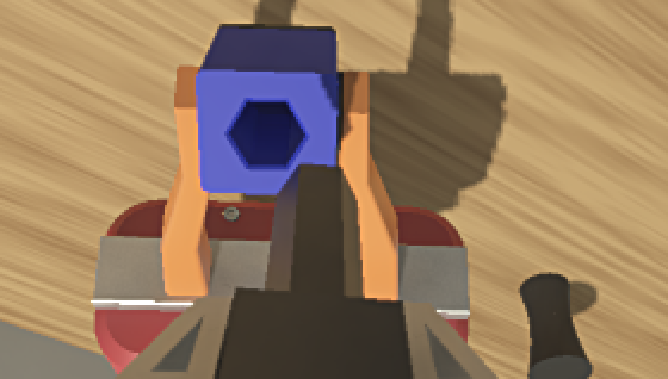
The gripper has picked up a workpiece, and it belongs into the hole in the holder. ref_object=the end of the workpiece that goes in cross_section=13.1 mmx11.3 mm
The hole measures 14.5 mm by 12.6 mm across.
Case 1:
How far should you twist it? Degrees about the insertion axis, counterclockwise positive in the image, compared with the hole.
+3
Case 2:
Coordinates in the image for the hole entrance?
(267, 135)
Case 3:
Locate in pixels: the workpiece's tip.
(317, 197)
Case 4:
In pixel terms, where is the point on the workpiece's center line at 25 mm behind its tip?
(315, 270)
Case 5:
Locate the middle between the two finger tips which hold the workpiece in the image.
(313, 319)
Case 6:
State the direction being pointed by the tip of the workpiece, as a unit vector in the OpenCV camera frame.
[0.01, -0.52, 0.86]
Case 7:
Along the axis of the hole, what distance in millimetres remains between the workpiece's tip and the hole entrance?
28.8 mm
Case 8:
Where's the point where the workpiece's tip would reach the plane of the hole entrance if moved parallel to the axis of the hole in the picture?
(319, 137)
